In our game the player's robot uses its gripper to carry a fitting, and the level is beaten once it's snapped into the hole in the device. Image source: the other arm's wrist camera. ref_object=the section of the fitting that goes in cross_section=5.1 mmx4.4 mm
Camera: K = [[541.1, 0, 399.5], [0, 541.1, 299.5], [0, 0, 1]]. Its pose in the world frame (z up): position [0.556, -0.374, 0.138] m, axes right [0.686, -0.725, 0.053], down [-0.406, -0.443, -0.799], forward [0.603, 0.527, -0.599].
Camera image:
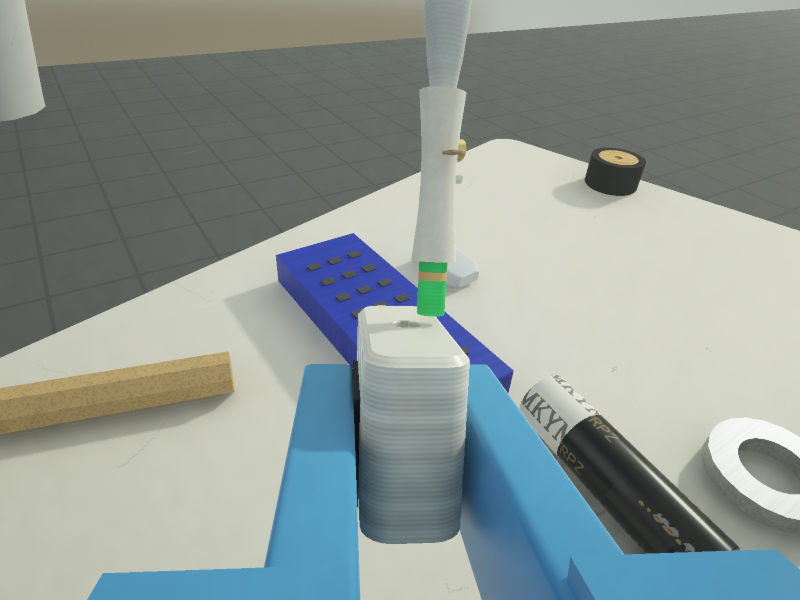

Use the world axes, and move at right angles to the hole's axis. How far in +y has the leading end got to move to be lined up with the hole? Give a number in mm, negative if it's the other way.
2.6

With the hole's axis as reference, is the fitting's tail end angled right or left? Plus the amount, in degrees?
0.7° right

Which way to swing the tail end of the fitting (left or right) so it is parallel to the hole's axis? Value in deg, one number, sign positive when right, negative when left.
-0.7

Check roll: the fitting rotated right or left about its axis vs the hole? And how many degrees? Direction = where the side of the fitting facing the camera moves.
21.7° right

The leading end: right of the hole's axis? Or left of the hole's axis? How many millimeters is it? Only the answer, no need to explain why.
3.8 mm right

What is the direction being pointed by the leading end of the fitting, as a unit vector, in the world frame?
[-0.35, -0.33, -0.88]

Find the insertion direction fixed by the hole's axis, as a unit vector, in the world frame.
[-0.32, -0.32, -0.89]

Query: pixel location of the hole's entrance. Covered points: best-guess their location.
[406, 324]

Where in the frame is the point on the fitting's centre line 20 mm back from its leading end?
[437, 186]

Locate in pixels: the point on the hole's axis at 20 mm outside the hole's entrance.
[410, 196]

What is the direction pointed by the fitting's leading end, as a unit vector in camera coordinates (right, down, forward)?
[-0.05, 0.99, 0.14]

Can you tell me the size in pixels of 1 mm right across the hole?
6.3

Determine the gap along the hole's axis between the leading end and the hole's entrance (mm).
1.7

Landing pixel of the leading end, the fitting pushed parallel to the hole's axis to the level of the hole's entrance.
[430, 324]

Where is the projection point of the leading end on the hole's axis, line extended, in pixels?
[406, 313]

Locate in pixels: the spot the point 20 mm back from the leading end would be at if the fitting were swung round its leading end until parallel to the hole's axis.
[436, 186]

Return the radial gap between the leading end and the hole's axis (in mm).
3.8
